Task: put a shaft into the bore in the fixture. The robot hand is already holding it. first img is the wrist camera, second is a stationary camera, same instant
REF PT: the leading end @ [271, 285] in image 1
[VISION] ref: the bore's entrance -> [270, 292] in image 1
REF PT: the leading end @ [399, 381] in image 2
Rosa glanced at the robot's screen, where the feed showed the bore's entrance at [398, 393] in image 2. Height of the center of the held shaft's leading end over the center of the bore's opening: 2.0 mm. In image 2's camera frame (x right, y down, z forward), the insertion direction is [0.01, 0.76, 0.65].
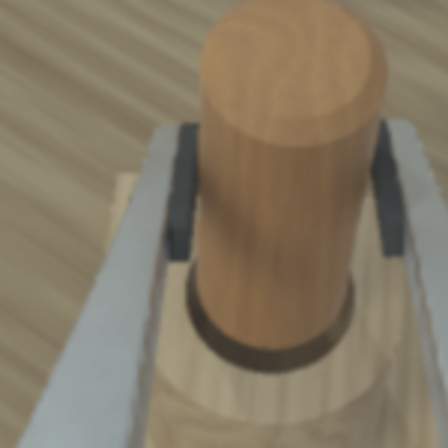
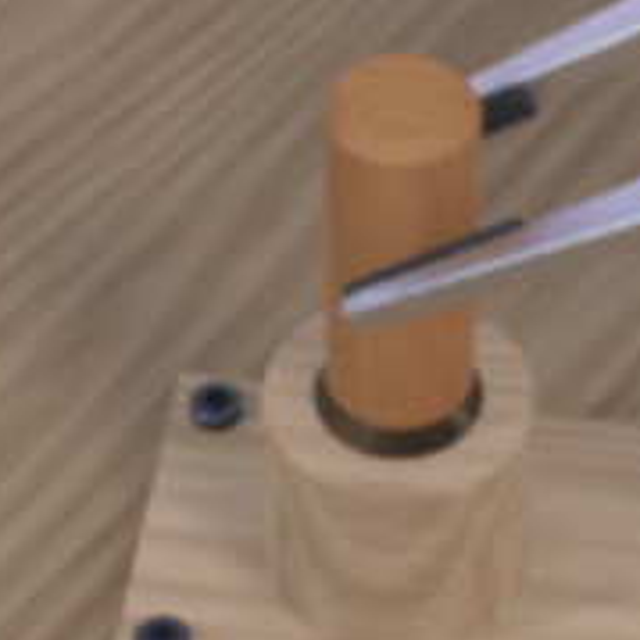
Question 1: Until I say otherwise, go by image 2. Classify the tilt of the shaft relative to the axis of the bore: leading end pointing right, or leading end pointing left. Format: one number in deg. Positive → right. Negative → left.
-0.2

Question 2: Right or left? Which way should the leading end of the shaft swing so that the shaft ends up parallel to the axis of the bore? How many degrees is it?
0.2 degrees right
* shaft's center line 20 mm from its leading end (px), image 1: [280, 194]
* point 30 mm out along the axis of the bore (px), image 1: [284, 150]
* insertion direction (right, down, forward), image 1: [-0.04, 0.61, 0.79]
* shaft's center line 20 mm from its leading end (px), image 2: [400, 257]
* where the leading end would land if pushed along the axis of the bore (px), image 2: [399, 393]
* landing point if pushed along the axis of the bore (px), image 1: [270, 293]
